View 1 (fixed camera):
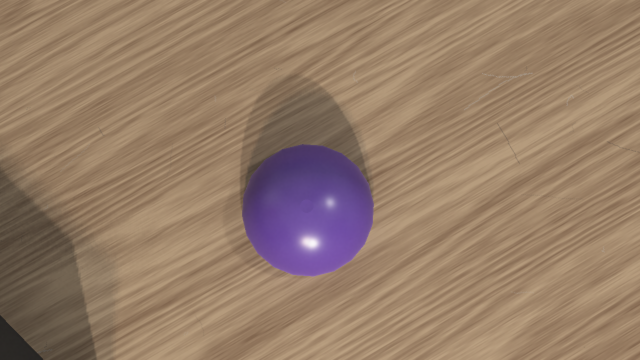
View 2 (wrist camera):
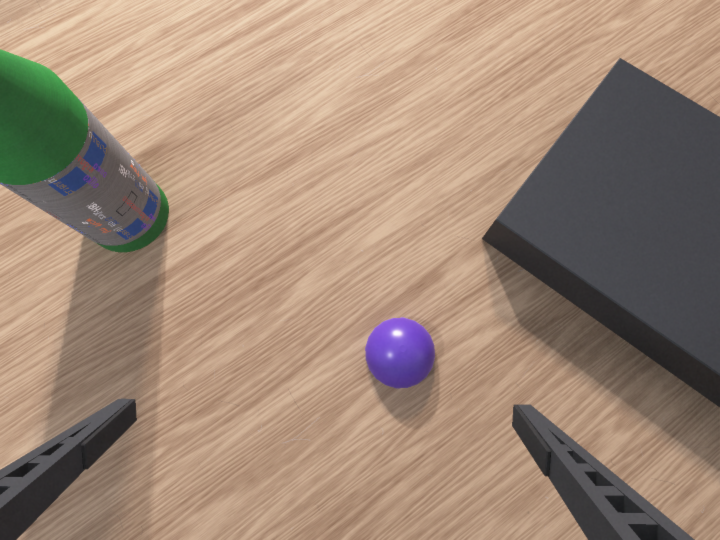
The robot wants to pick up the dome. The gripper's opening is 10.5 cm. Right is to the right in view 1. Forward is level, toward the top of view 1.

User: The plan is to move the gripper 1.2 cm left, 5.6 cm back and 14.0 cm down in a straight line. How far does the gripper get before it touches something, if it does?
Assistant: All the way
